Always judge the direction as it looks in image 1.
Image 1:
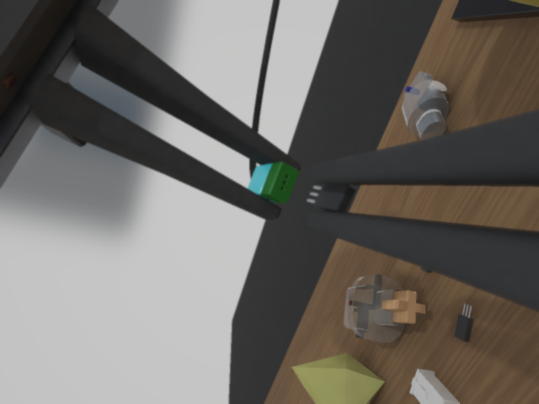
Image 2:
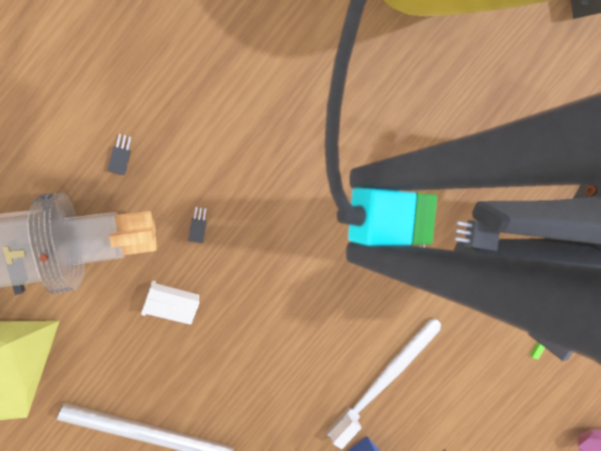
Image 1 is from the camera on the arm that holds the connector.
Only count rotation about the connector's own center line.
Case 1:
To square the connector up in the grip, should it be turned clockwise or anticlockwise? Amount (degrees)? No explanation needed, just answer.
anticlockwise, 23 degrees
